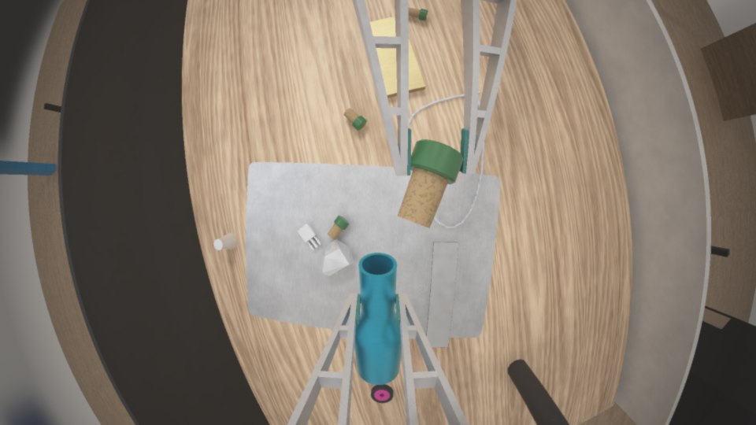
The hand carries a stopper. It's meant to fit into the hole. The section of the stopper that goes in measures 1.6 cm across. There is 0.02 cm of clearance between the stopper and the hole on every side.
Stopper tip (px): (413, 222)
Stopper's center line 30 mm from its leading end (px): (436, 158)
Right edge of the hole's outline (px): (393, 264)
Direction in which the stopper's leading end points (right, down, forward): [-0.36, 0.93, 0.01]
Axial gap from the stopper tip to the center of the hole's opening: 30.3 mm
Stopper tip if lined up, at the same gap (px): (377, 213)
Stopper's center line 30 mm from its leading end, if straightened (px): (417, 155)
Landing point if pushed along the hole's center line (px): (409, 274)
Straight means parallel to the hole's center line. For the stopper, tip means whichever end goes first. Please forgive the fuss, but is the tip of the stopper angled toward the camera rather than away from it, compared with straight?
Yes
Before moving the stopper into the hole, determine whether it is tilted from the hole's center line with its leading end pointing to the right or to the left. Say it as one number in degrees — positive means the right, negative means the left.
-19
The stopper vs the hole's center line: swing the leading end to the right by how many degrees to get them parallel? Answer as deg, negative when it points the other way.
19
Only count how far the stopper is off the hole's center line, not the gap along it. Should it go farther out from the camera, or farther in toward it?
Farther out from the camera, 7.1 mm.
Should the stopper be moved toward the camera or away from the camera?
away from the camera
